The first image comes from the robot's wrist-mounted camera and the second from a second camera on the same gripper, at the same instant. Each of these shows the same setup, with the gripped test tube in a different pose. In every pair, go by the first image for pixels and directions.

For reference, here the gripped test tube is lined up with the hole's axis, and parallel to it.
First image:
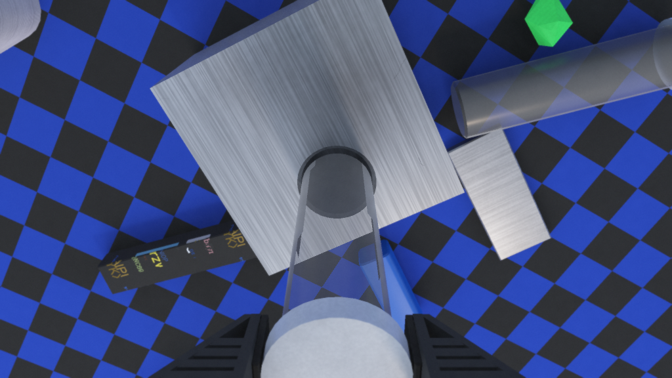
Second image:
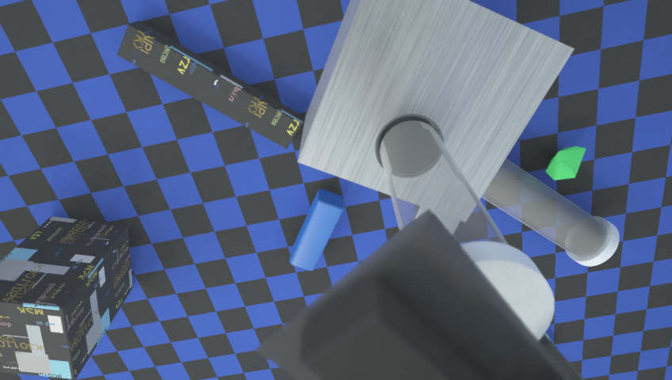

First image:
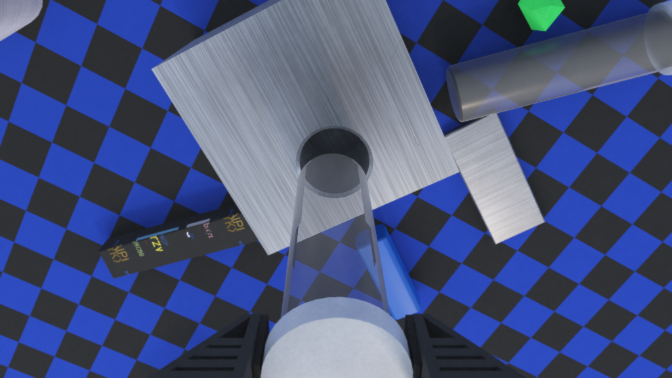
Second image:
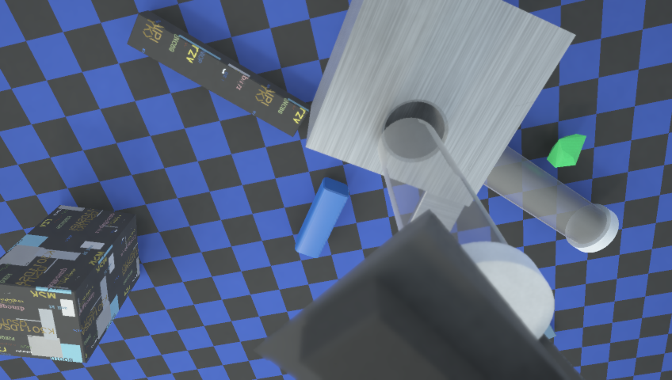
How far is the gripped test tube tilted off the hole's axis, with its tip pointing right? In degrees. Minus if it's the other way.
-1
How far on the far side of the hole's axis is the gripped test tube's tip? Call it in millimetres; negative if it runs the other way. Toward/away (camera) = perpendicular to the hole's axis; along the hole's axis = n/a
5.4
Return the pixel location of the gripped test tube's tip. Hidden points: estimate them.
(332, 185)
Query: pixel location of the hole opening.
(334, 163)
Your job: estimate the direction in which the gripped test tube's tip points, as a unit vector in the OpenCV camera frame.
[-0.02, -0.41, 0.91]

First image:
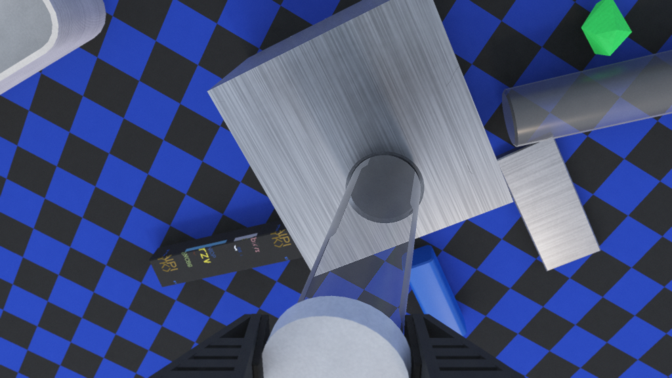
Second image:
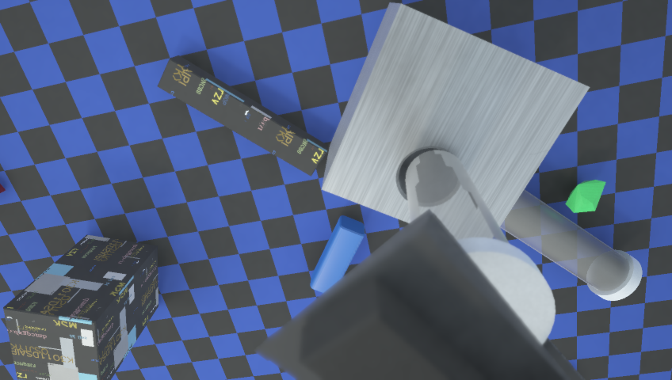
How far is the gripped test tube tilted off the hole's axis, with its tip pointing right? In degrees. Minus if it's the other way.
6
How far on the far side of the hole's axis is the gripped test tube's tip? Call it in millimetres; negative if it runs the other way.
-2.5
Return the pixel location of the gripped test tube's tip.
(385, 187)
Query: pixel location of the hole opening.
(384, 188)
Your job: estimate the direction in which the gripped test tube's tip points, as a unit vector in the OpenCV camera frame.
[0.19, -0.40, 0.90]

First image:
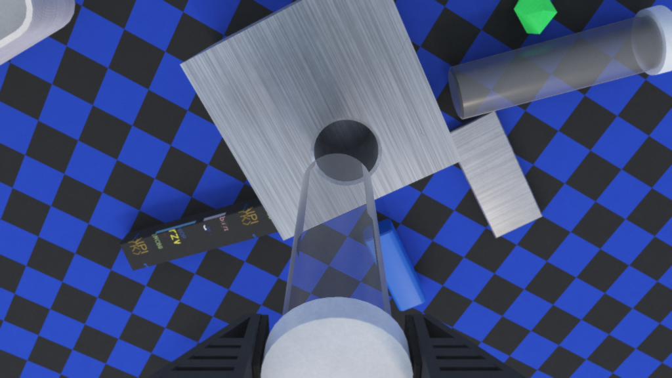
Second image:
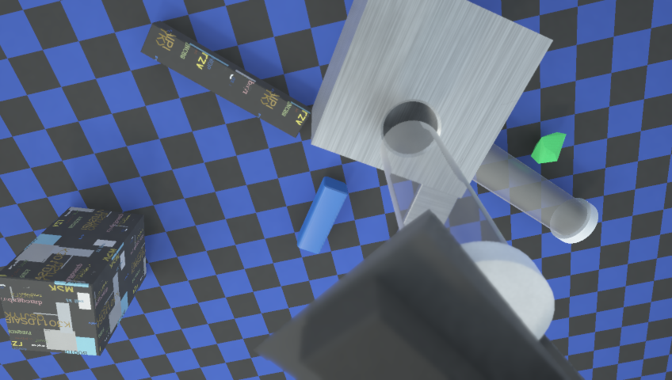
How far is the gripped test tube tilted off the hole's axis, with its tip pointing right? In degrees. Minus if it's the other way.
0
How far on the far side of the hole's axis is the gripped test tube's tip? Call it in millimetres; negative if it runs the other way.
4.2
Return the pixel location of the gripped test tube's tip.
(336, 185)
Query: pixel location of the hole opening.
(346, 152)
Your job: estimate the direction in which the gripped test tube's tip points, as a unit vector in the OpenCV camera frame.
[0.00, -0.41, 0.91]
